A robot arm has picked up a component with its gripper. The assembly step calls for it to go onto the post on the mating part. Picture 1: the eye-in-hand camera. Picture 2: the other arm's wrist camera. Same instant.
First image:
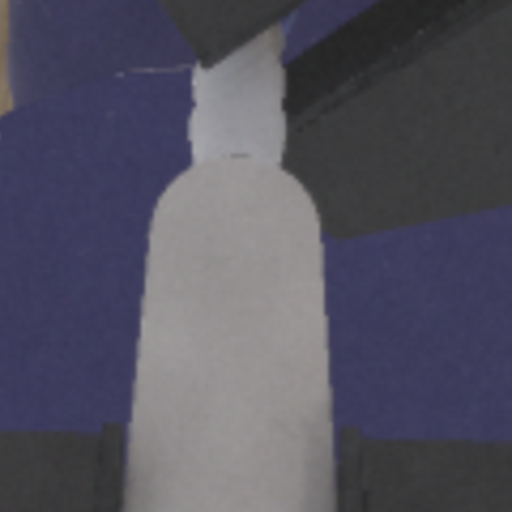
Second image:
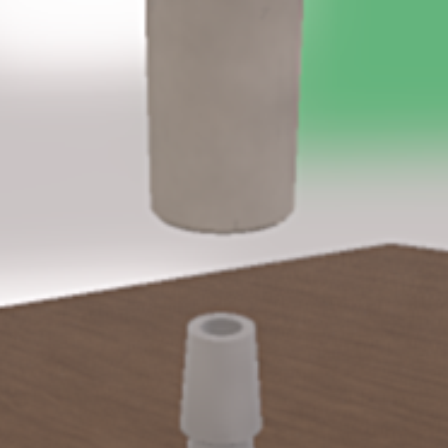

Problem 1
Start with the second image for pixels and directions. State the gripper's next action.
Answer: It's lined up and straight, so slide it straight on.
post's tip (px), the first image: [236, 178]
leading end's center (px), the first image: [235, 235]
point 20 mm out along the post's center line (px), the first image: [233, 361]
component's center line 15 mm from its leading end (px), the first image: [232, 382]
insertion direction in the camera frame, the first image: [0.00, -0.60, 0.80]
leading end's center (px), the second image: [222, 211]
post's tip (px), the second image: [221, 326]
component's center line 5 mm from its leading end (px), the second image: [222, 118]
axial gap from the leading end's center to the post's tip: 7 mm
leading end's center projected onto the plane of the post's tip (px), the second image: [221, 326]
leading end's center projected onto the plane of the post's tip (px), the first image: [236, 178]
